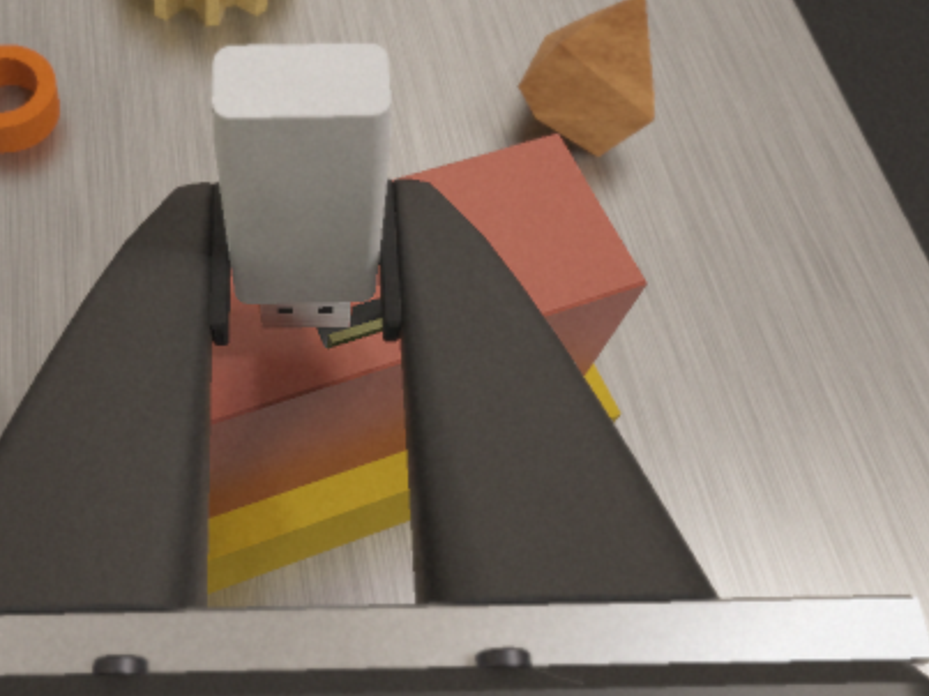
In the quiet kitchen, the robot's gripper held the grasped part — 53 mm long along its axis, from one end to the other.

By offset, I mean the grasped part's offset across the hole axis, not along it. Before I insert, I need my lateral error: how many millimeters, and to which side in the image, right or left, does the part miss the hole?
8 mm, left
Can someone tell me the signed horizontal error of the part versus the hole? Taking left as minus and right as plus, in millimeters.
-8 mm
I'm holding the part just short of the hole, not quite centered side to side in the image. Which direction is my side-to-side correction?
Rightward.
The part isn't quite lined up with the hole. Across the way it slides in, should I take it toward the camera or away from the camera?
away
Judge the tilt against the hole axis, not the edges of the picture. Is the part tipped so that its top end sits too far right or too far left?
left
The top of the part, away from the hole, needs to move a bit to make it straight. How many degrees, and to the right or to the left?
4° to the right
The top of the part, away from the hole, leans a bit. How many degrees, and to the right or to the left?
4° to the left
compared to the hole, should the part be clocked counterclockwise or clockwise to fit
counterclockwise
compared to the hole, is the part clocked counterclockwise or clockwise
clockwise
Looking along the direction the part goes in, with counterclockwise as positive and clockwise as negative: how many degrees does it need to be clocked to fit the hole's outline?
20°
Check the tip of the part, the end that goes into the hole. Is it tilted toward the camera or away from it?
Away from it
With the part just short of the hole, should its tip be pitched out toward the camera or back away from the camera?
Out toward the camera
